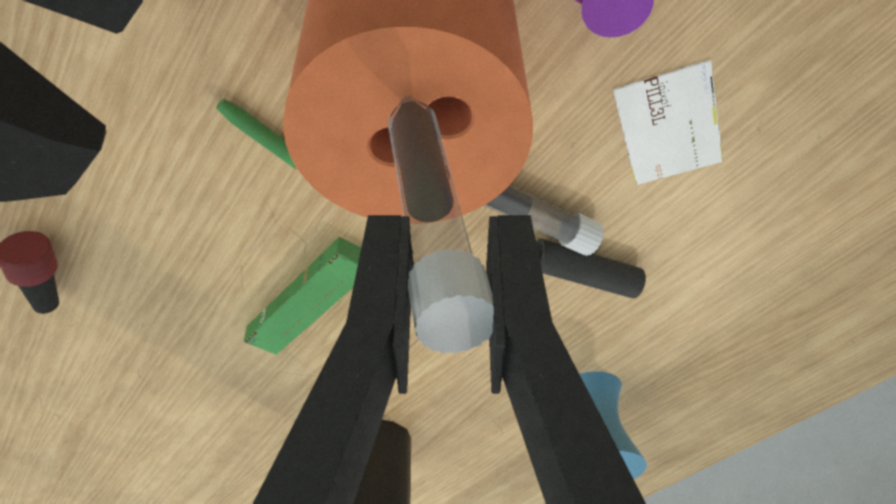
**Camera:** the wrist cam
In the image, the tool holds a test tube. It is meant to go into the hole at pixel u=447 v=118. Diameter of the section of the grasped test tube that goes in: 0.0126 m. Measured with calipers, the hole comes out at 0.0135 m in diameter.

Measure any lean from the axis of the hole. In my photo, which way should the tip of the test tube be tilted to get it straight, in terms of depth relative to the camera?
Toward the camera

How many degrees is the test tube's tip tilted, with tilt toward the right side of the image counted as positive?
-7°

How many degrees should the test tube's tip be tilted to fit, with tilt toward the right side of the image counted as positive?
7°

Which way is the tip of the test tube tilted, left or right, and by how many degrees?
Left, 7 degrees

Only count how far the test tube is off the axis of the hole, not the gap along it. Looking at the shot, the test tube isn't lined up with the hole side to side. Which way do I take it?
Right

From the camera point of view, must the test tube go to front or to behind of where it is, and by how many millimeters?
To behind, 6.2 mm
